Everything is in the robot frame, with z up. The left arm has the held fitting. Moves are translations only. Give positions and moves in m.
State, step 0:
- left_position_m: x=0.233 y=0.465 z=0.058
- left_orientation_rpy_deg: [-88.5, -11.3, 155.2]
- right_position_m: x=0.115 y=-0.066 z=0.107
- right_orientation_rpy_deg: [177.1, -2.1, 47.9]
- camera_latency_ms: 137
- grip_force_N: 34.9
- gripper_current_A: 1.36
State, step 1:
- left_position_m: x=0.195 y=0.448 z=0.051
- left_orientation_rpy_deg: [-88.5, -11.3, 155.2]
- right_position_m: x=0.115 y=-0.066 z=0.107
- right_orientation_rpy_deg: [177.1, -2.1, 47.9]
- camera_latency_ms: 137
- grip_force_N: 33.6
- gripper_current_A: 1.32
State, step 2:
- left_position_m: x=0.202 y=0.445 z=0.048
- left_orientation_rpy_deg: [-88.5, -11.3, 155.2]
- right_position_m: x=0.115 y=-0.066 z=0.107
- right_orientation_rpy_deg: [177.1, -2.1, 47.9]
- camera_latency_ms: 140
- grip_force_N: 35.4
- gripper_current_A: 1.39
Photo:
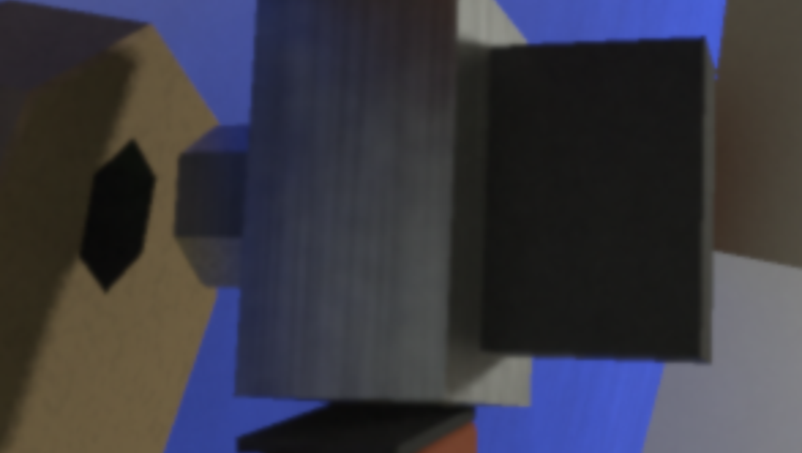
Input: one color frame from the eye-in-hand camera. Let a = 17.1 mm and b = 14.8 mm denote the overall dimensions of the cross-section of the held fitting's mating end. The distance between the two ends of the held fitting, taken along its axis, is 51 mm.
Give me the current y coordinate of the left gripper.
0.445 m
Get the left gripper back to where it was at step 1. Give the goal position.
x=0.195 y=0.448 z=0.051
